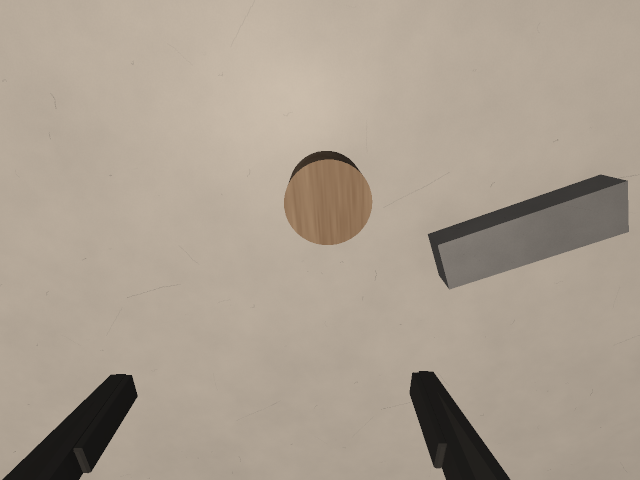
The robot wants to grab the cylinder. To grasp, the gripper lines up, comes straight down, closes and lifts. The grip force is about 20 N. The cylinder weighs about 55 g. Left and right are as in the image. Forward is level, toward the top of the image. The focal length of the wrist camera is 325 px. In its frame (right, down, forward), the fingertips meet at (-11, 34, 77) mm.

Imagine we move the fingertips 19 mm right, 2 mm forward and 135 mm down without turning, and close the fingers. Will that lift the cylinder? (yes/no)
yes
